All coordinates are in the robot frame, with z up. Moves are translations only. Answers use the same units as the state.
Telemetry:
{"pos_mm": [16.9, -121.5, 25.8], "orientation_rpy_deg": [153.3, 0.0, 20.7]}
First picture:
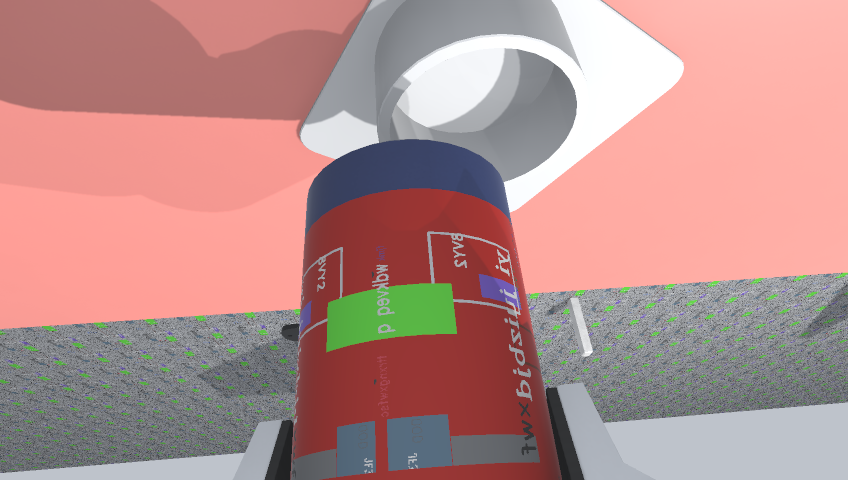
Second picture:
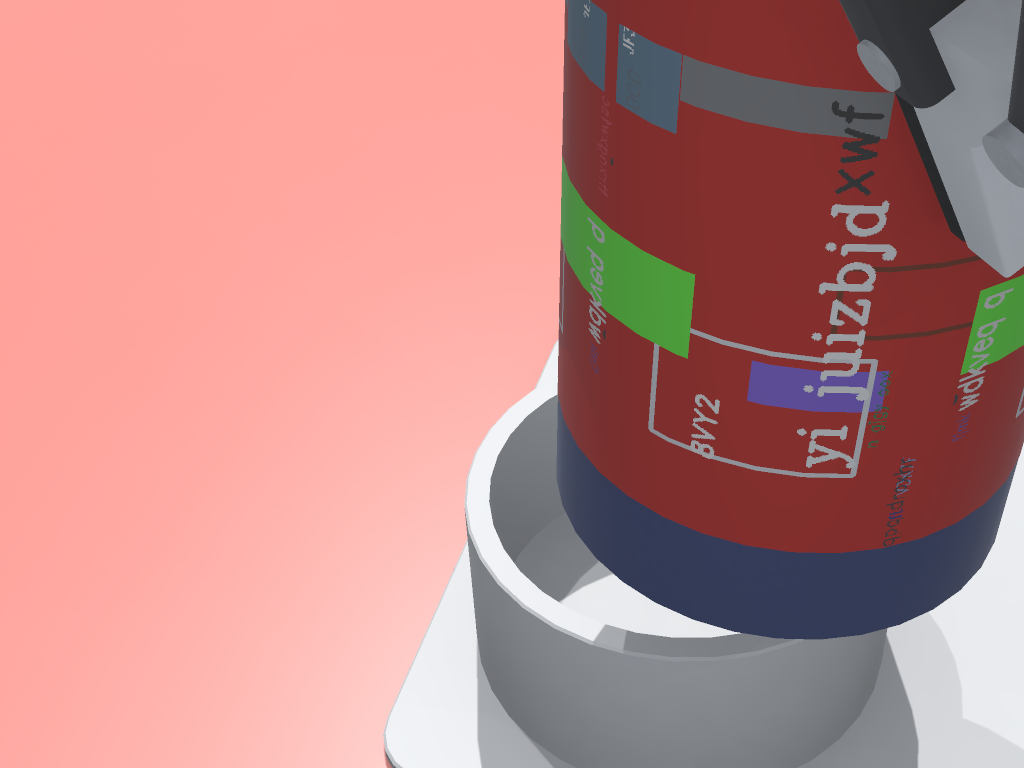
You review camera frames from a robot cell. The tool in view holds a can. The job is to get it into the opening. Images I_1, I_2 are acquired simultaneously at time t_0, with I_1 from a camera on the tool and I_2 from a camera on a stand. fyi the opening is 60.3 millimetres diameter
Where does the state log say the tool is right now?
[16.9, -121.5, 25.8]

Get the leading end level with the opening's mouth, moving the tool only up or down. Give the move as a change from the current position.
[0.0, 0.0, -24.9]

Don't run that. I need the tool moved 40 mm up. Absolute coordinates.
[16.9, -121.5, 65.8]
